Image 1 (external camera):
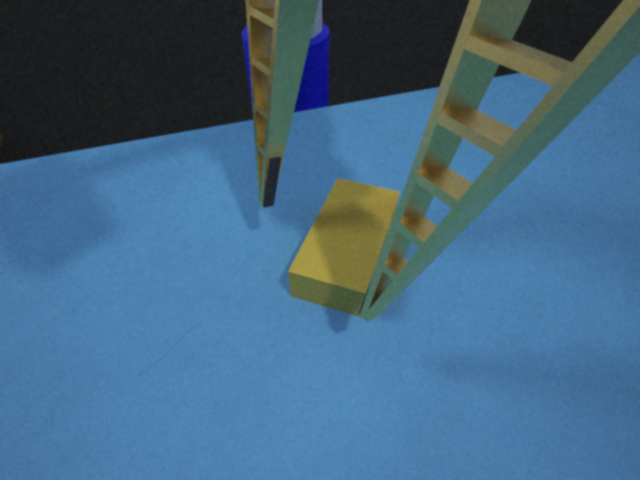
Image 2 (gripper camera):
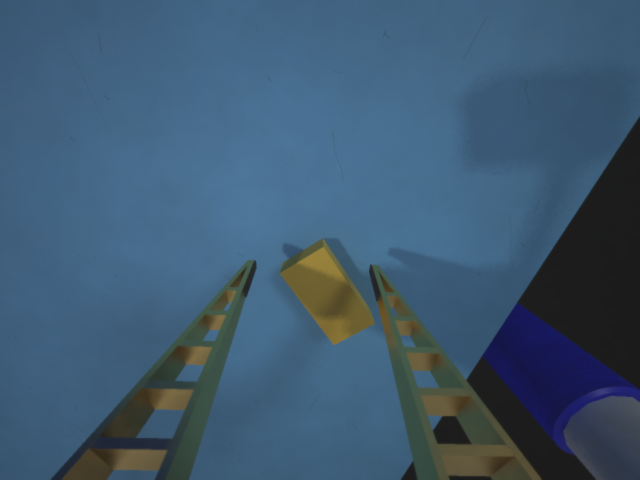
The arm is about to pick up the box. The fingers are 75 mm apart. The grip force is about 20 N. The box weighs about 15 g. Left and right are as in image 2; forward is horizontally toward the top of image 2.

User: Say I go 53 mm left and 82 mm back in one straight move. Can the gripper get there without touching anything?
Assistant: Yes.
